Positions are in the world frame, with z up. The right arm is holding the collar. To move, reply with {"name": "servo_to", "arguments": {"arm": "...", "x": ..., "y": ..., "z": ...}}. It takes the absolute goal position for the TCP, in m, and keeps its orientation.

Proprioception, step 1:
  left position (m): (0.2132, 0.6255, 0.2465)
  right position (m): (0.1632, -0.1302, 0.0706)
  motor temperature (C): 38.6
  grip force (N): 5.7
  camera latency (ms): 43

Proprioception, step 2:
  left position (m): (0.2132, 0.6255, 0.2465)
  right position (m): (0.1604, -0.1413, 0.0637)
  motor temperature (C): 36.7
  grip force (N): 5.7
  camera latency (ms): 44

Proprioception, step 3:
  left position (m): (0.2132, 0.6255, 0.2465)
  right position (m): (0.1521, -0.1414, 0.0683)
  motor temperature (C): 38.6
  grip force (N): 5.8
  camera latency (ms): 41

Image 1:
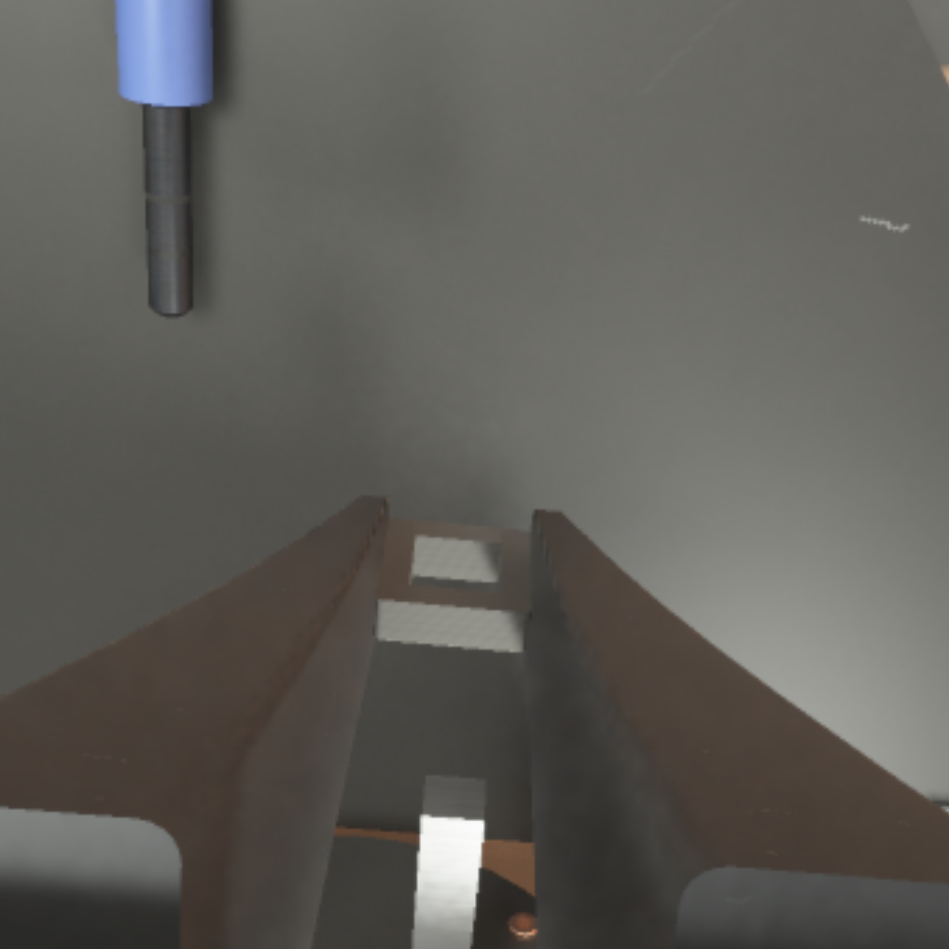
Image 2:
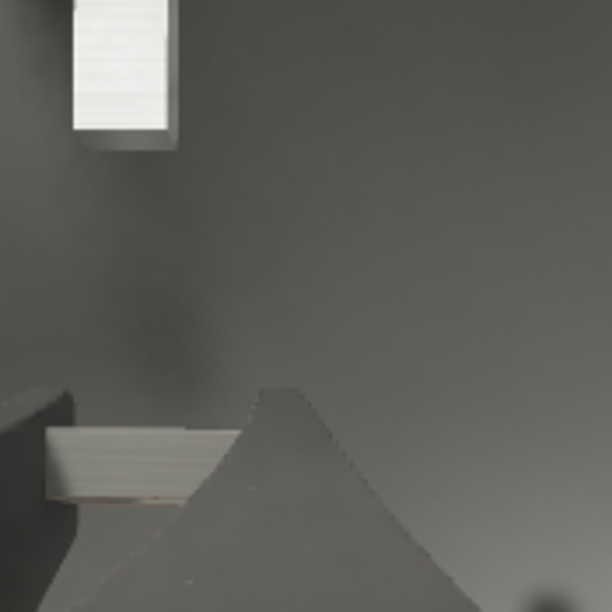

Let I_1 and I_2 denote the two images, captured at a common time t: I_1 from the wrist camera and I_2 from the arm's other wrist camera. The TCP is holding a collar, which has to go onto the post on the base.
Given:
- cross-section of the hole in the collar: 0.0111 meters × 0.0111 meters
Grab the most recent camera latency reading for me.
41 ms
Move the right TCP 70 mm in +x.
{"name": "servo_to", "arguments": {"arm": "right", "x": 0.2221, "y": -0.1414, "z": 0.0683}}
